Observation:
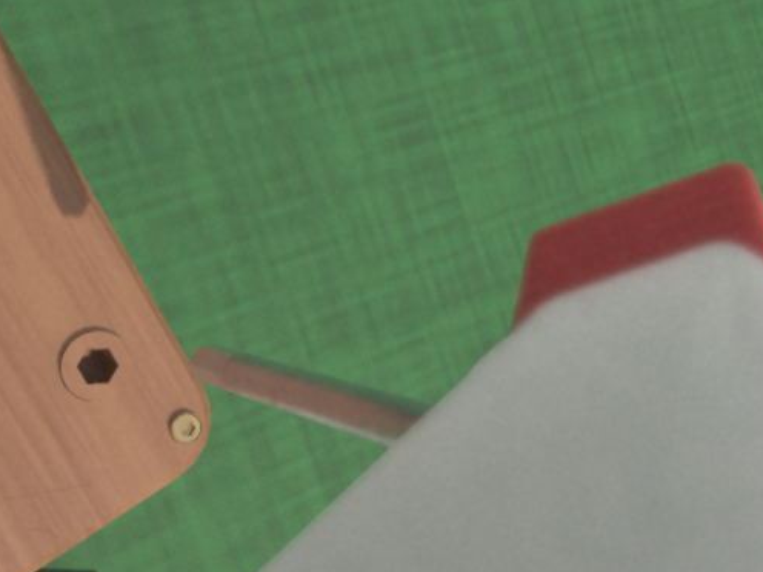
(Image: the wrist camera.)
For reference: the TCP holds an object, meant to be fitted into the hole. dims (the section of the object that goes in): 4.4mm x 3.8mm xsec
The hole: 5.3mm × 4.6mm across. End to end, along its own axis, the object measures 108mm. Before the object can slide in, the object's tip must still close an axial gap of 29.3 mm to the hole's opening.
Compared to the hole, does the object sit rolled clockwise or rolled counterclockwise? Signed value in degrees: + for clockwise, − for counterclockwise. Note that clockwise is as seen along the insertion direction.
-2

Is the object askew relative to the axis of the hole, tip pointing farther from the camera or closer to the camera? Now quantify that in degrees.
closer, 1°

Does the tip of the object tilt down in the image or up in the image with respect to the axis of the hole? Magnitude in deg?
up, 9°

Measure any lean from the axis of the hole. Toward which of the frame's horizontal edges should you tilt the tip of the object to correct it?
Toward the bottom edge

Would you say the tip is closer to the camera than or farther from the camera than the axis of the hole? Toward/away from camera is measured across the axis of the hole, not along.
farther

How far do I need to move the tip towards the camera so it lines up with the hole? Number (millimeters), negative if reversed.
+4.0
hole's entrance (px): (97, 366)
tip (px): (206, 362)
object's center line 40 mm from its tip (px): (380, 416)
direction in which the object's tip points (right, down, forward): [-0.62, -0.02, 0.78]
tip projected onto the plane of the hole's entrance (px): (130, 370)
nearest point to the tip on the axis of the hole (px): (169, 357)
